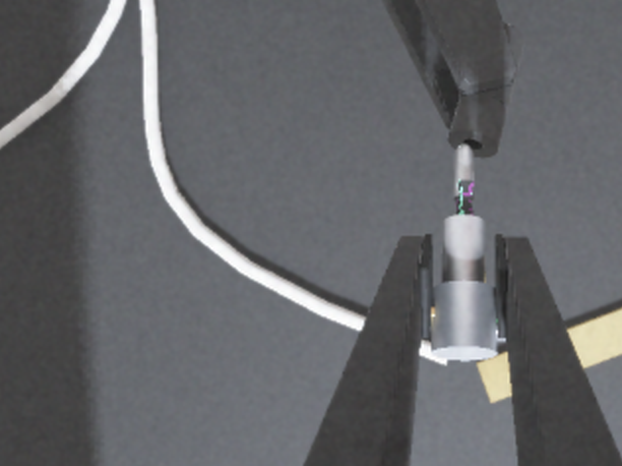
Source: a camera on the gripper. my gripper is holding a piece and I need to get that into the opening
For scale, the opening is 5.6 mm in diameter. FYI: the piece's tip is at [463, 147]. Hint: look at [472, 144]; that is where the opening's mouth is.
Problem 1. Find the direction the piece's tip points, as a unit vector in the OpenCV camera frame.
[0.01, -0.88, 0.48]
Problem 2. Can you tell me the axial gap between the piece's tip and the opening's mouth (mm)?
10.3
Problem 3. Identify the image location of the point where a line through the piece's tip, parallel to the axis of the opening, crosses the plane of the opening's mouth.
[473, 113]
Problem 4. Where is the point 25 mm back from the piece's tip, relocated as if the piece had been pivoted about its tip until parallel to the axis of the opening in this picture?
[439, 236]
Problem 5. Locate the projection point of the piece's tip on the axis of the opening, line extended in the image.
[464, 176]
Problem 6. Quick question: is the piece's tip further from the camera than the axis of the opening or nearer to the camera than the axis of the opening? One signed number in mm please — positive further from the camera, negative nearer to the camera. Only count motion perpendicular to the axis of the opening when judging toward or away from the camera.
-16.2
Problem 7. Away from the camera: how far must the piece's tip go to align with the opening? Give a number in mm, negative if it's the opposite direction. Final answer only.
16.2
